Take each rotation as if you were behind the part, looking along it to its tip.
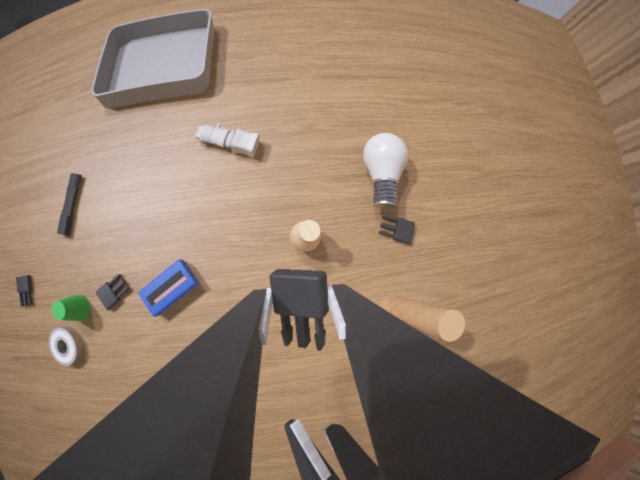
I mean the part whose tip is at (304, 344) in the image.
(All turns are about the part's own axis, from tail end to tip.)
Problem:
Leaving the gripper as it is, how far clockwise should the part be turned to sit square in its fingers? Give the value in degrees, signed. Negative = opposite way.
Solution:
-24

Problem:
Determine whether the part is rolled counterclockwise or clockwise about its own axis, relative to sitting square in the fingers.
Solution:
Clockwise
